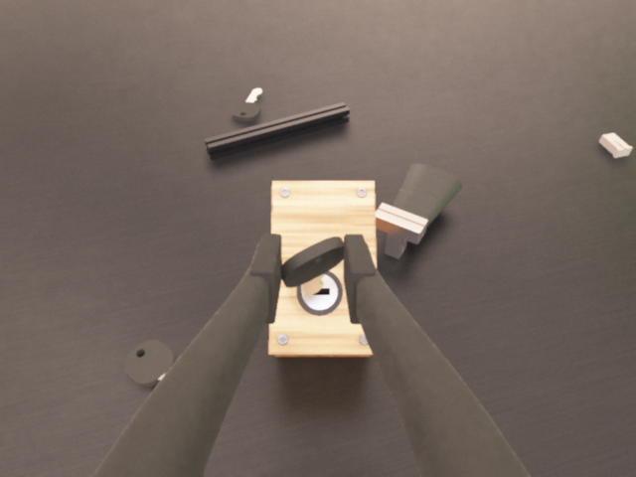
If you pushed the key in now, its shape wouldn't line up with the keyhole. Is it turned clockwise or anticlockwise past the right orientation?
It's turned anticlockwise past it.
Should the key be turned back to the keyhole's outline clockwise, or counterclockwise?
clockwise
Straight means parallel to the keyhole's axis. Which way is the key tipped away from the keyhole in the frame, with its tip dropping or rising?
dropping
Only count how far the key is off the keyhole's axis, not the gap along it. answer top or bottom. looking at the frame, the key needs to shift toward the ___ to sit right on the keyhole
top
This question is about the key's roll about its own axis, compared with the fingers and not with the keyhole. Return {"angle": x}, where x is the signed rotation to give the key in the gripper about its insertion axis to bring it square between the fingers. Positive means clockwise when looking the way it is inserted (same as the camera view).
{"angle": 28.2}
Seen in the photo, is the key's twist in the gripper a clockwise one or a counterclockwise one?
It's a counterclockwise twist.
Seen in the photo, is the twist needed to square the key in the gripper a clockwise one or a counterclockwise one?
It's a clockwise twist.
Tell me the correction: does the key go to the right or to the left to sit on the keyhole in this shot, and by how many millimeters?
To the right, 2 millimeters
